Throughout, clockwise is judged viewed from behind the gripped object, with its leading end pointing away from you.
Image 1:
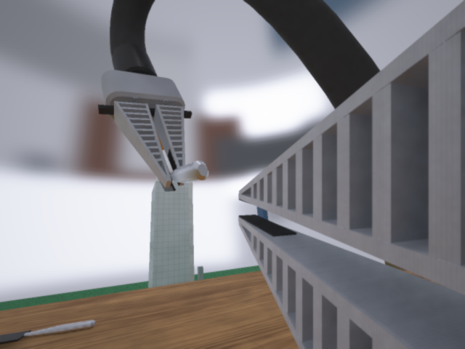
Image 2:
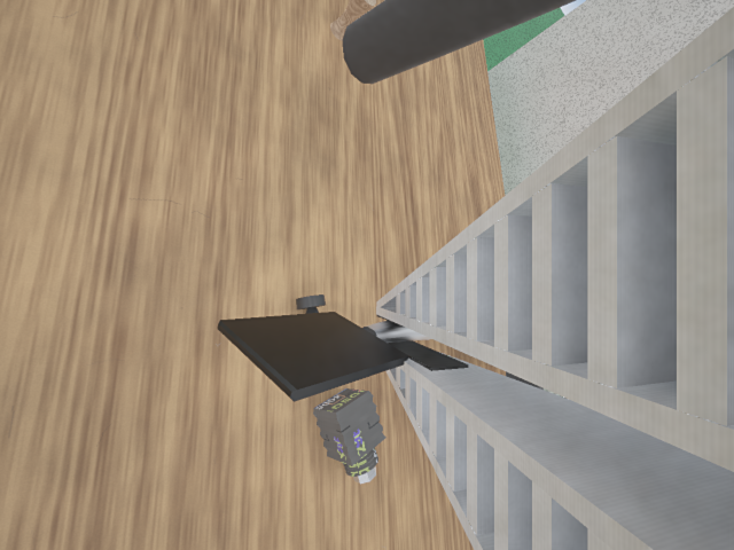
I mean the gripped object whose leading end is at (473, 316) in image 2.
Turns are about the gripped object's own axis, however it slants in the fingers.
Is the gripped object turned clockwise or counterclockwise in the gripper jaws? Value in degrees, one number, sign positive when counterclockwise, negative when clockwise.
-20
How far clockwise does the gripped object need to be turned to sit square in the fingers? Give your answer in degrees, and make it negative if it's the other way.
-20
